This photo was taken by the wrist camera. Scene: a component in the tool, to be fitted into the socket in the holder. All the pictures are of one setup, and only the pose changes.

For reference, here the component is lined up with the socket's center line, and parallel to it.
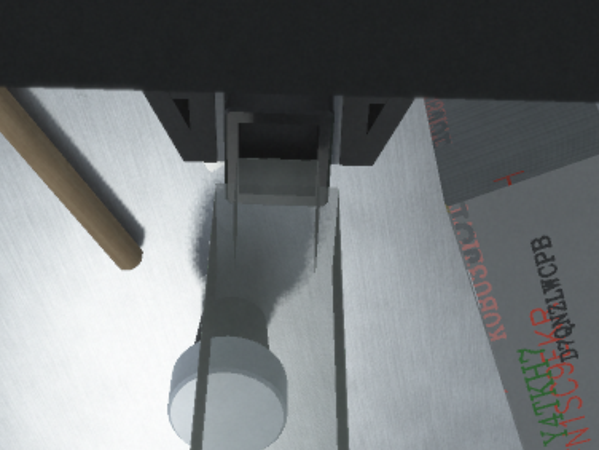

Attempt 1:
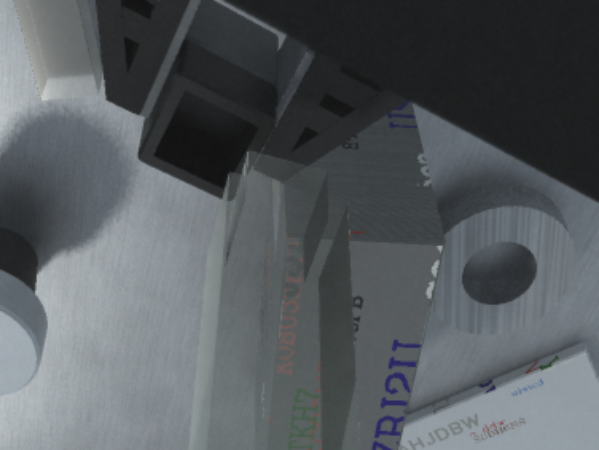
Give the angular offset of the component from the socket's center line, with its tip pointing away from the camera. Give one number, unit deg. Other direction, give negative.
0
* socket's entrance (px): [205, 141]
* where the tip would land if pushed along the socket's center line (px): [278, 158]
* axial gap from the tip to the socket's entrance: 7.8 mm

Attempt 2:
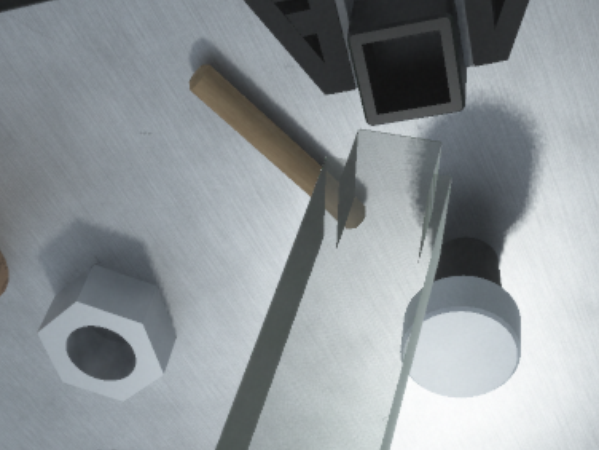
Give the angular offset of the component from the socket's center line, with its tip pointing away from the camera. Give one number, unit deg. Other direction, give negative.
-3
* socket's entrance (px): [407, 73]
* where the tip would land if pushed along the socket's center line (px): [408, 73]
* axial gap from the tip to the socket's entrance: 21.6 mm

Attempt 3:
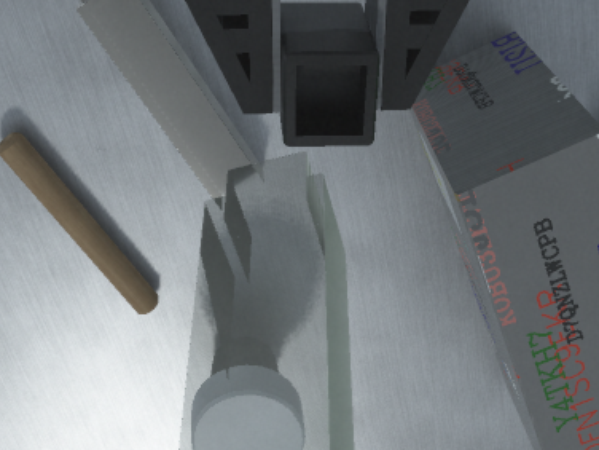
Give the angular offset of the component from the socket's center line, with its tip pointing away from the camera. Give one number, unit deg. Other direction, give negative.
-7
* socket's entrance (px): [330, 101]
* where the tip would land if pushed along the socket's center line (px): [267, 101]
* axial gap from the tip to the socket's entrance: 29.6 mm

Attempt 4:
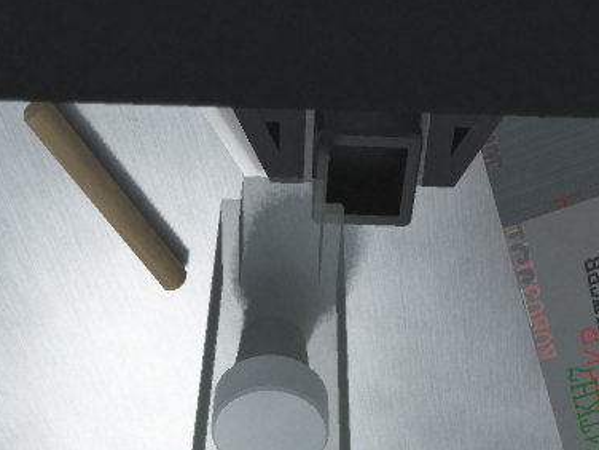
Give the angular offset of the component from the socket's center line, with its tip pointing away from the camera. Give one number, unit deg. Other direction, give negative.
2
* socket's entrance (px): [365, 181]
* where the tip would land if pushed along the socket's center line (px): [283, 174]
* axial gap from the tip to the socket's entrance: 8.8 mm

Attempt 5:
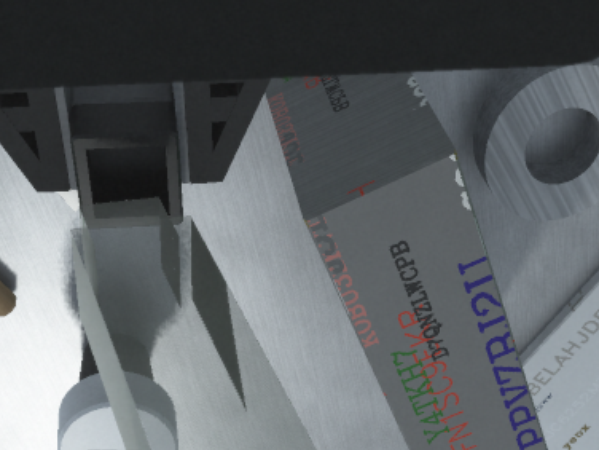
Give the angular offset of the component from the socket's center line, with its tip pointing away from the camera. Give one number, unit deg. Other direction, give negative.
4
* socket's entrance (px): [129, 183]
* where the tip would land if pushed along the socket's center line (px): [118, 188]
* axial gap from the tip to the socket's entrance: 11.4 mm

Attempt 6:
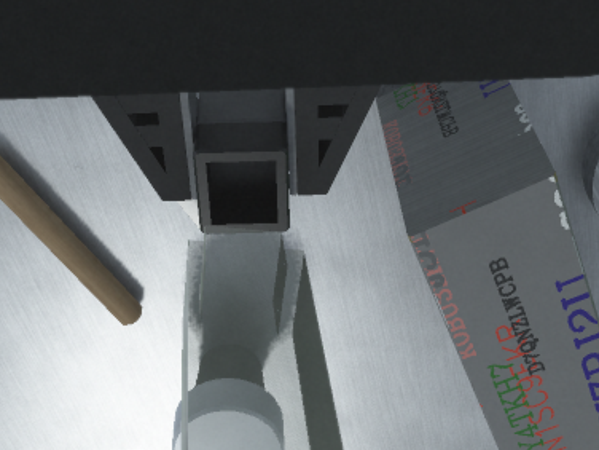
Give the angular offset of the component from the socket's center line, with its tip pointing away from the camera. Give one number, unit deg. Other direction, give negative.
7
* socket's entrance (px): [242, 193]
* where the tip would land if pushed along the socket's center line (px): [241, 176]
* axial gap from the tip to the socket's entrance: 22.8 mm

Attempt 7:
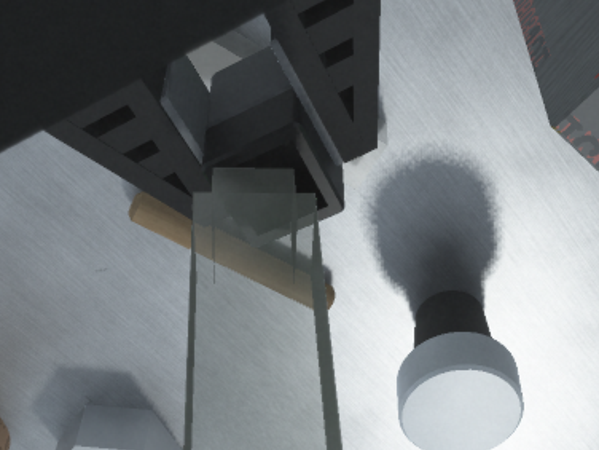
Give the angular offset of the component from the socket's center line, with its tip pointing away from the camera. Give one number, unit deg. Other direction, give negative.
2
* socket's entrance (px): [274, 190]
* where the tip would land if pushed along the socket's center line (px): [253, 199]
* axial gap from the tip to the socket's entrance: 0.5 mm
